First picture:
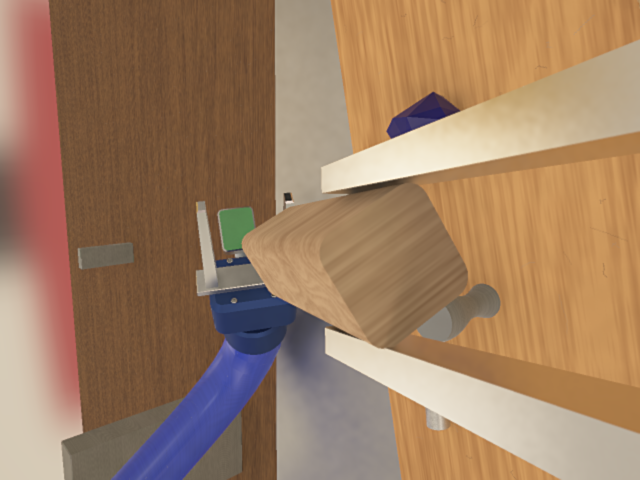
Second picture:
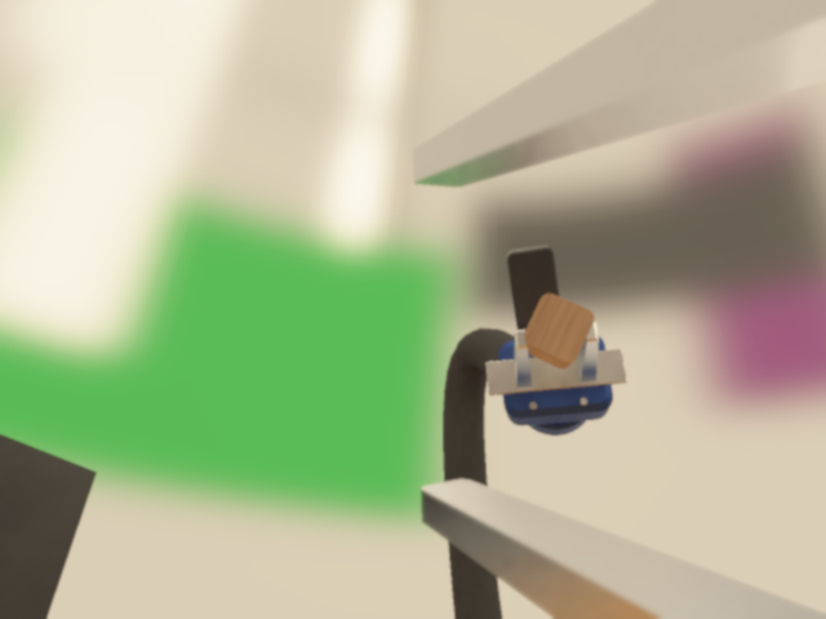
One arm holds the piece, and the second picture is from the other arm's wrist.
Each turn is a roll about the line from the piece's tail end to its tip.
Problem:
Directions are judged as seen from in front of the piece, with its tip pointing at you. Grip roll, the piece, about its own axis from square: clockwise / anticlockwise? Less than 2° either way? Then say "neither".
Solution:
Clockwise
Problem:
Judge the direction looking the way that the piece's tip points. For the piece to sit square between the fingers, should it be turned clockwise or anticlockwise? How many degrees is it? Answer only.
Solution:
Clockwise, 31.2°
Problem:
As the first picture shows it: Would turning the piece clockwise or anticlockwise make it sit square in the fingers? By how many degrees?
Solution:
Clockwise, 31.2°
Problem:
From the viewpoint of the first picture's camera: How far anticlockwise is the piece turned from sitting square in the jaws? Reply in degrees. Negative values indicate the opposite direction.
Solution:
31.2
